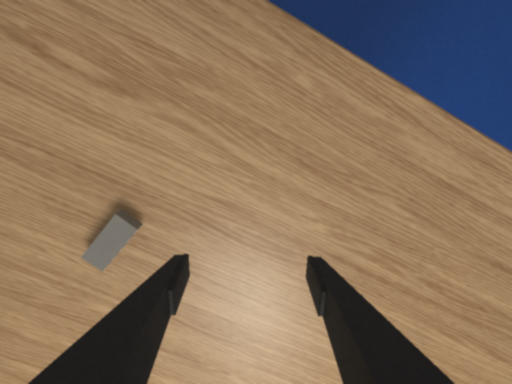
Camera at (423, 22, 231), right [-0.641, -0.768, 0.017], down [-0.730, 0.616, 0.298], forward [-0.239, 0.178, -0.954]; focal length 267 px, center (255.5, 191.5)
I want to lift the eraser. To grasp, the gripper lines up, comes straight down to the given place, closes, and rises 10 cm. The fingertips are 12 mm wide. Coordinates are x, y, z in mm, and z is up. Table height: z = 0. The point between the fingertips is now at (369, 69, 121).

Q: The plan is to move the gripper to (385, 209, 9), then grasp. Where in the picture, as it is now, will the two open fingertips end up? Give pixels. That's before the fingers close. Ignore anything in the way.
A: (97, 271) and (155, 272)

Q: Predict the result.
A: A finger catches its edge, and pushes it aside.

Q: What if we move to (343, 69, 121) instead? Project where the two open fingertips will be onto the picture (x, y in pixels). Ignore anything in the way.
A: (227, 300) and (338, 301)

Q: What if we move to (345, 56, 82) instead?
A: (246, 244) and (334, 246)
